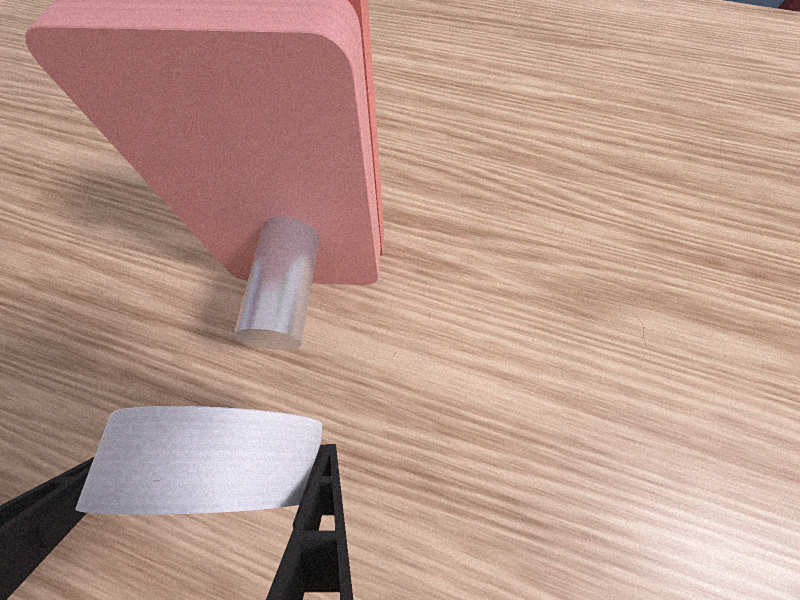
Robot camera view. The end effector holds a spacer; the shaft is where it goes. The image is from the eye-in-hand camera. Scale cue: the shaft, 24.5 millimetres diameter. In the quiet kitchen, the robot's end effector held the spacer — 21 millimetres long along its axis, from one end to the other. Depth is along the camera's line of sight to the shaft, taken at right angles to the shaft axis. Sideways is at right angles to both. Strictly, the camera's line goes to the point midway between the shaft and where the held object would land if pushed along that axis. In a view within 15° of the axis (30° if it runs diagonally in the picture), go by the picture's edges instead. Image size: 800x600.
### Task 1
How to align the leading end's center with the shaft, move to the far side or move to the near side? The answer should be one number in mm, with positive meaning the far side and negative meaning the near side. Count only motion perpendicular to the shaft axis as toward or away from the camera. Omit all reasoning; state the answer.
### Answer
14.6
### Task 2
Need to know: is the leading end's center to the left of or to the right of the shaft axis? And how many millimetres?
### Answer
left, 6.7 mm
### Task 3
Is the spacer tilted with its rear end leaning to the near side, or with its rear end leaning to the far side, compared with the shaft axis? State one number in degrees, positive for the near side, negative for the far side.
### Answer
2
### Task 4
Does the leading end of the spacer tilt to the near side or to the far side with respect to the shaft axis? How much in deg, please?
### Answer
far side, 2 degrees
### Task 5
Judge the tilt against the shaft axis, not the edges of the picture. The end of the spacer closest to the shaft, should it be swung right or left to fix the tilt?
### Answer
It should be swung right.
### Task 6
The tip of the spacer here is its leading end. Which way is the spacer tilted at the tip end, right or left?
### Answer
Left
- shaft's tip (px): x=268, y=340
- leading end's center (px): x=227, y=420
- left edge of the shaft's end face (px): x=233, y=334
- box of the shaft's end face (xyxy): [233, 328, 301, 349]
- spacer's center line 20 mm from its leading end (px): x=211, y=498
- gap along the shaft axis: 30.7 mm
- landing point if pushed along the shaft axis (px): x=251, y=324
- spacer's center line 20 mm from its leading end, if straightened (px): x=209, y=498
